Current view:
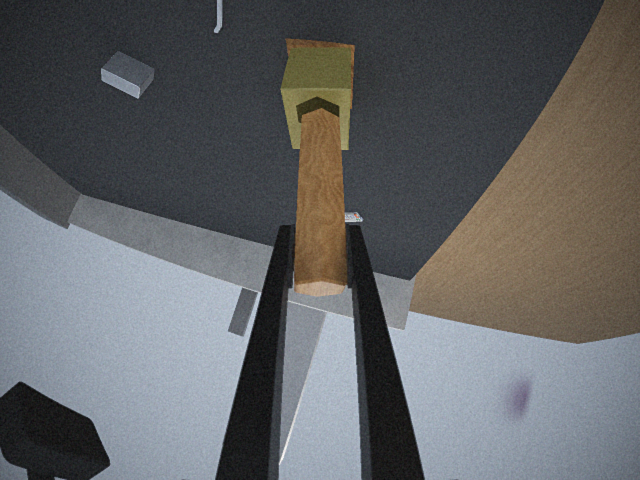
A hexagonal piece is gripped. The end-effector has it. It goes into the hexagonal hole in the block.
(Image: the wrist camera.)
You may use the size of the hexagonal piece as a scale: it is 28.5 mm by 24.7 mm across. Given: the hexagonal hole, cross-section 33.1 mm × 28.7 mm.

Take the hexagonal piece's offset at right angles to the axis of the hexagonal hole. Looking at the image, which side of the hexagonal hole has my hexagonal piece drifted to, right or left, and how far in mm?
Right, 1.6 mm

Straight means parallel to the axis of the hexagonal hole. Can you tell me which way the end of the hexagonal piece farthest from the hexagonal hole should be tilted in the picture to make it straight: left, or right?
Left

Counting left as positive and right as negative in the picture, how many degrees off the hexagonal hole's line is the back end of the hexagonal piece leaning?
-4°

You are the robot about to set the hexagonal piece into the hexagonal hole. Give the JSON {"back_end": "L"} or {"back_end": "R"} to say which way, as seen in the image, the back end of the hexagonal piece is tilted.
{"back_end": "R"}

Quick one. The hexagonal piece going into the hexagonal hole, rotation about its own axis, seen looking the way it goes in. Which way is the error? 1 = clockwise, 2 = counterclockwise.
1

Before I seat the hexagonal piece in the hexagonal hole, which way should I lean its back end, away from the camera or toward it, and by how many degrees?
Away from the camera, by 5 degrees.

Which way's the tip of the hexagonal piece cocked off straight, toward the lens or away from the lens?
Away

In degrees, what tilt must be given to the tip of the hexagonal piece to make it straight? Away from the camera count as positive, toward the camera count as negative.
-5°

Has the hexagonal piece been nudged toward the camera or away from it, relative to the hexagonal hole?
Away from it
